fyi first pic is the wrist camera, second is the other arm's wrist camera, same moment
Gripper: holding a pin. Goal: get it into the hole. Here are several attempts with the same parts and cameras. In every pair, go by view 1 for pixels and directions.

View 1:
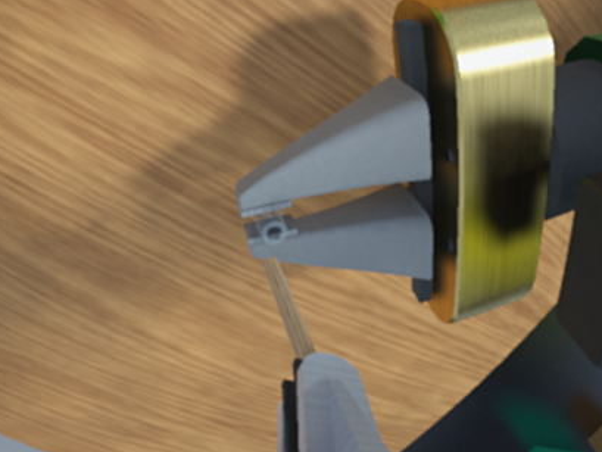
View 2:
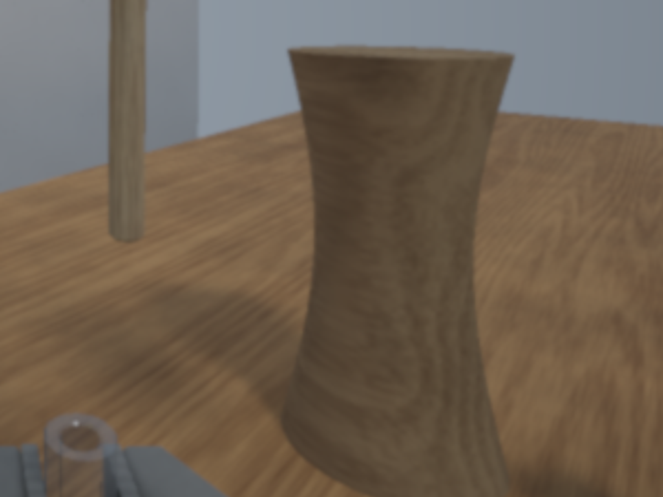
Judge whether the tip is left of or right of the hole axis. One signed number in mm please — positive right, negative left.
-4.4
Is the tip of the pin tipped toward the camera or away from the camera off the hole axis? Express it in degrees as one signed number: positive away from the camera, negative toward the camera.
0
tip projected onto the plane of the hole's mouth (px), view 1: (254, 220)
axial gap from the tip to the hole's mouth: 22.6 mm

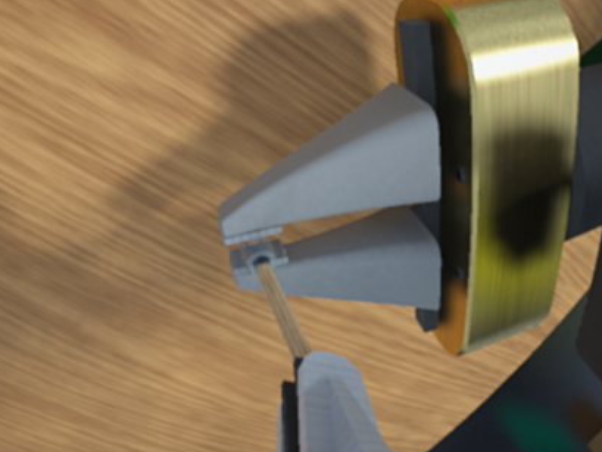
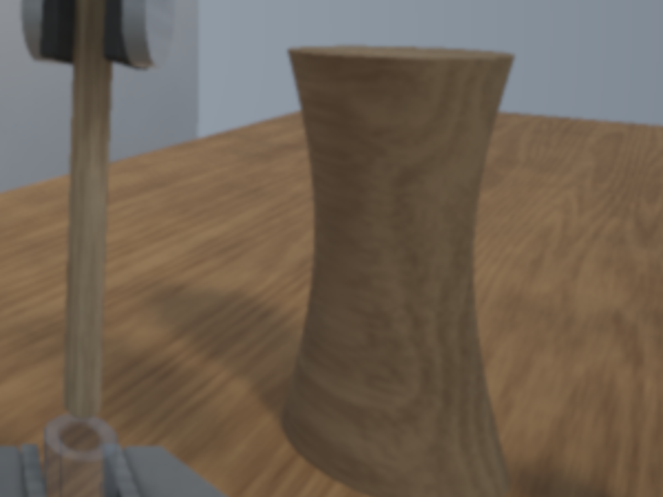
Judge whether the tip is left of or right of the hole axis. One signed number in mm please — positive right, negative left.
-0.2
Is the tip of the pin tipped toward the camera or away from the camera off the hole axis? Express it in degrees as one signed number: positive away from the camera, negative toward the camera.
1
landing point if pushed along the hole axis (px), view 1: (261, 263)
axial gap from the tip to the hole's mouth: 3.2 mm

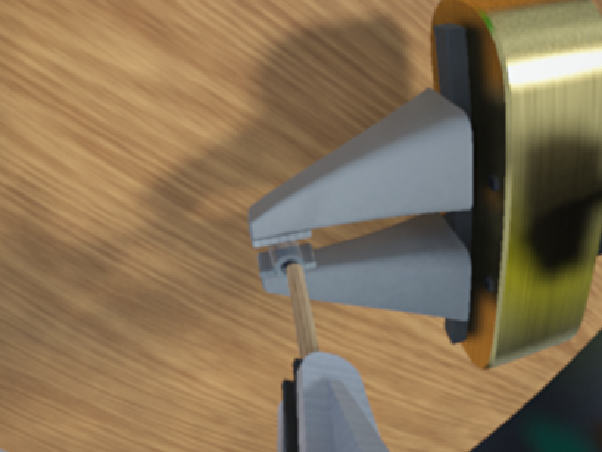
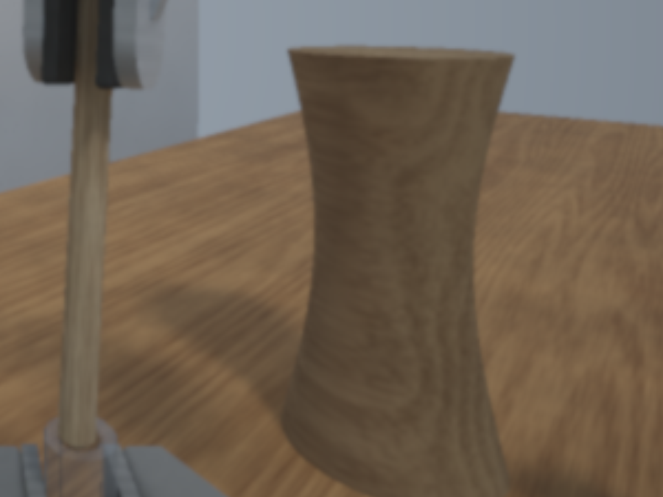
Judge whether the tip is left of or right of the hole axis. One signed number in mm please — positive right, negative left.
1.1
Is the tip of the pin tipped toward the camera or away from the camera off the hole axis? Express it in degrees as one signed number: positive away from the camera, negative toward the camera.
4
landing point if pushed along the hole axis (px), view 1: (294, 268)
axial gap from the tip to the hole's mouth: 0.3 mm
